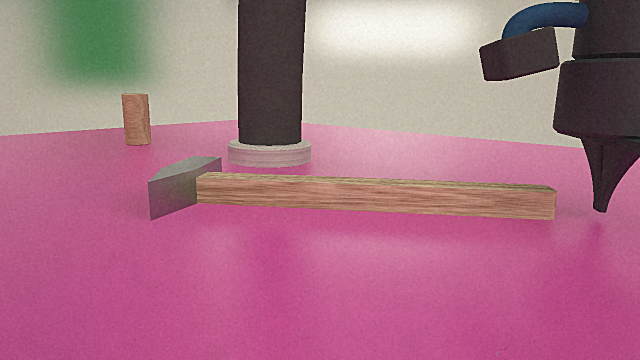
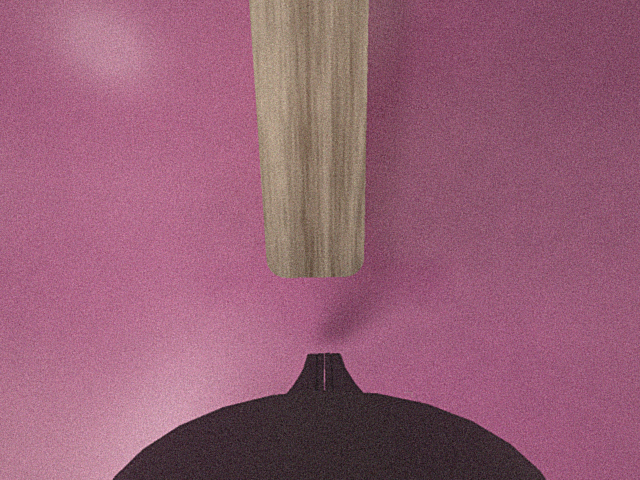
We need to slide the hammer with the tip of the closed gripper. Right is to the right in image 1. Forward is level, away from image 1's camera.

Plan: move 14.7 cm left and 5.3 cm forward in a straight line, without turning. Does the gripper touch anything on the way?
Yes.
